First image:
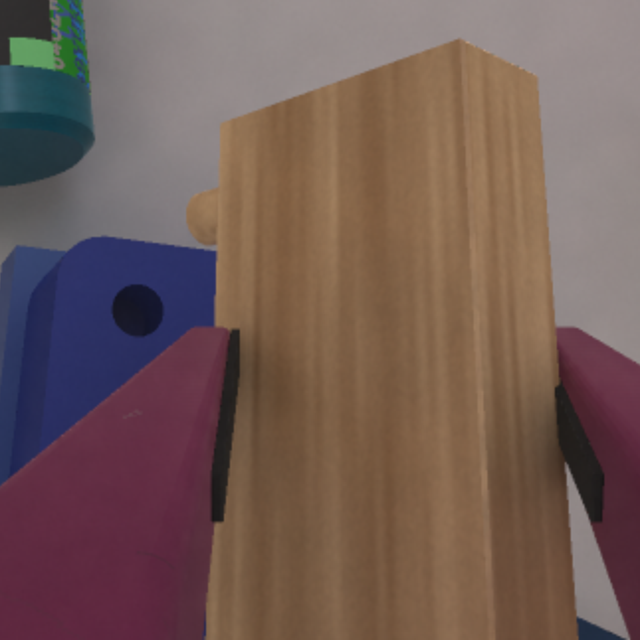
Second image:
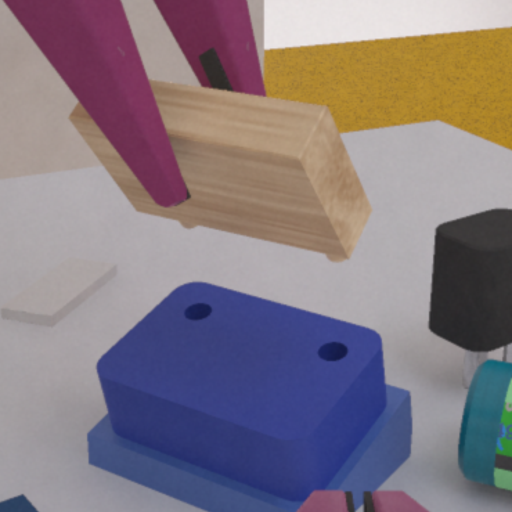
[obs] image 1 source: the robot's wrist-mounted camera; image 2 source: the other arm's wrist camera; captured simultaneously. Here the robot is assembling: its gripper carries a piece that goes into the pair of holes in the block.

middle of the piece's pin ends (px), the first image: (197, 389)
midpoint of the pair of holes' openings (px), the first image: (126, 461)
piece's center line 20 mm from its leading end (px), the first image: (318, 367)
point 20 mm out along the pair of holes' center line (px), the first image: (169, 441)
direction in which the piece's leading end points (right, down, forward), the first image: [-0.72, 0.28, 0.63]
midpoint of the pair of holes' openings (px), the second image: (263, 330)
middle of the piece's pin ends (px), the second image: (263, 234)
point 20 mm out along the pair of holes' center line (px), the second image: (253, 268)
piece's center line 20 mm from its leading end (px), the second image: (235, 186)
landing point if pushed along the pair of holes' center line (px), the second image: (278, 334)
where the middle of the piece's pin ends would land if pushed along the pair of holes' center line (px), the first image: (127, 426)

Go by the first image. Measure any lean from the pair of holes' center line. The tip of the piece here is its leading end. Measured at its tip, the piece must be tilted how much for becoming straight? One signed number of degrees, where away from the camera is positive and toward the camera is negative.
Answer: +21°

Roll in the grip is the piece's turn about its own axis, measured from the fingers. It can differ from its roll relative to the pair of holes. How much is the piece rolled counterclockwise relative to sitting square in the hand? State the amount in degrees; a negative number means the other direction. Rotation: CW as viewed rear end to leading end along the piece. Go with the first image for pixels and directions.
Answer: 0

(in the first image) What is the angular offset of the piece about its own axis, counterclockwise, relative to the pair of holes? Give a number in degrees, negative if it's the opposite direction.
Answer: +1

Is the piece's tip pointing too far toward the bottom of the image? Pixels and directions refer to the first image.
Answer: No

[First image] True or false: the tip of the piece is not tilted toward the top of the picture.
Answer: False

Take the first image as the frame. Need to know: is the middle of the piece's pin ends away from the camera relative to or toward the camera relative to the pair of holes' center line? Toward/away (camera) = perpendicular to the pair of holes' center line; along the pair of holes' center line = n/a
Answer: away

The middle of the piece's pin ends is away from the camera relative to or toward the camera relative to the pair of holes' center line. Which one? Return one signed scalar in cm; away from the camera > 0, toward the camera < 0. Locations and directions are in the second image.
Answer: -0.27

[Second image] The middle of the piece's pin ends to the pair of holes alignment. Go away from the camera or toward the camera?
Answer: away
